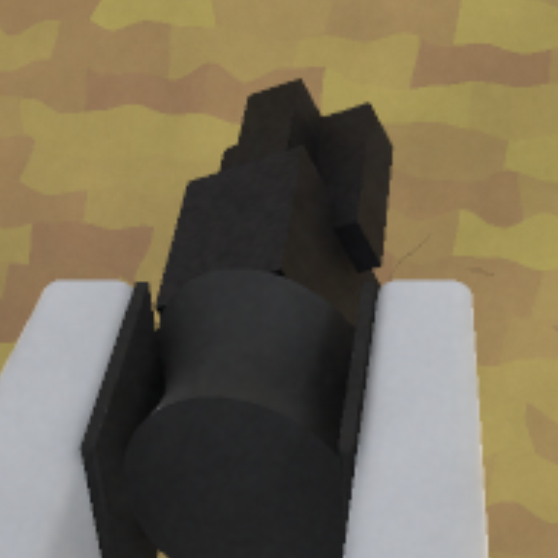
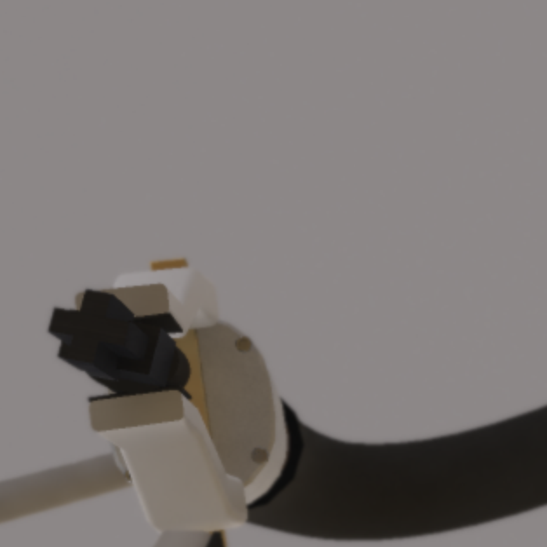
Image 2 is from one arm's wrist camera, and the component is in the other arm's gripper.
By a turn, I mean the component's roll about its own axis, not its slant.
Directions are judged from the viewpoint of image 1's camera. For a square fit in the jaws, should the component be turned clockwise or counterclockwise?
Clockwise
